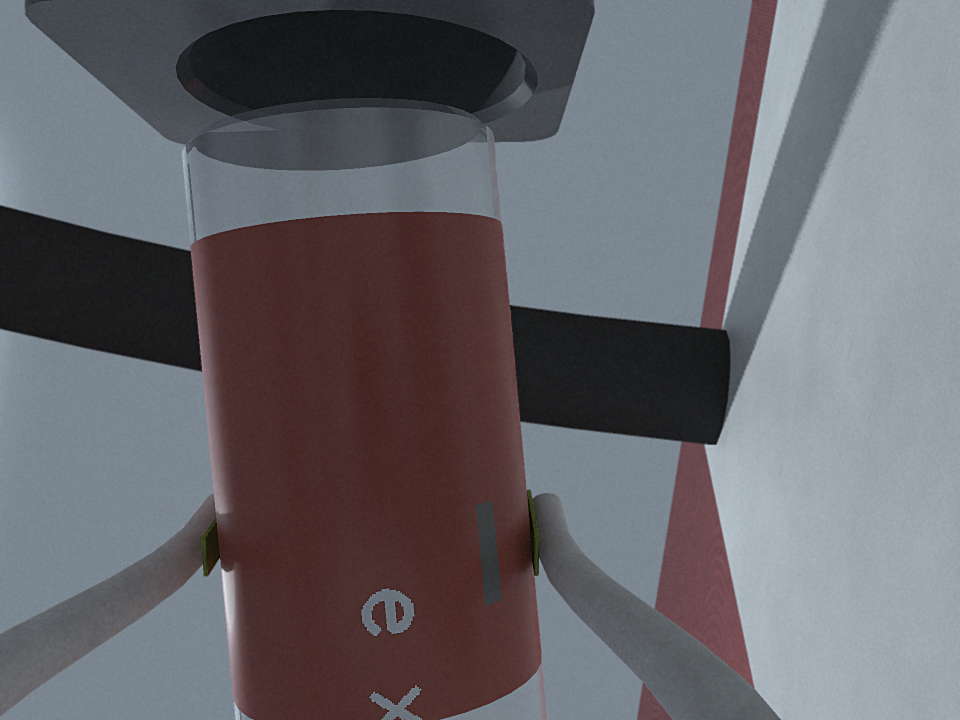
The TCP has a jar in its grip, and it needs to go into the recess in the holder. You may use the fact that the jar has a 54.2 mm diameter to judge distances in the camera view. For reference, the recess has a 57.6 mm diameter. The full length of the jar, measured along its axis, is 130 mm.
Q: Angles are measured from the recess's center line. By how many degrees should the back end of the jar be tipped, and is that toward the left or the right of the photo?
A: 5°, toward the left.

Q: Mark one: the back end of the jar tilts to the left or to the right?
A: right
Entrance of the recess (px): (361, 86)
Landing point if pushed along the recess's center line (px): (340, 92)
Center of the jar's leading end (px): (340, 139)

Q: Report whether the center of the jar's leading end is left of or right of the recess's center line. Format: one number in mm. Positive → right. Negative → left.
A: -3.7

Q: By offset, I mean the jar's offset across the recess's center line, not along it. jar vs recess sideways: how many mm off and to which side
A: 3.7 mm, left
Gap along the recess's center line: 8.5 mm
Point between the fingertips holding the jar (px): (384, 506)
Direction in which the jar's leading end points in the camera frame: [-0.09, -1.00, -0.01]

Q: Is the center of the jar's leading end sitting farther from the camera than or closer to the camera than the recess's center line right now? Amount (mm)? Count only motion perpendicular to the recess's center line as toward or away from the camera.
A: Farther, 3.1 mm
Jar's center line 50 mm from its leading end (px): (367, 420)

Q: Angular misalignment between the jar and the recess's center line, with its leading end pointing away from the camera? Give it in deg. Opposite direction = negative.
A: -3

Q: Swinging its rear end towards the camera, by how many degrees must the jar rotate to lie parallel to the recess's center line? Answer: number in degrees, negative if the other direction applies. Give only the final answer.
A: 3
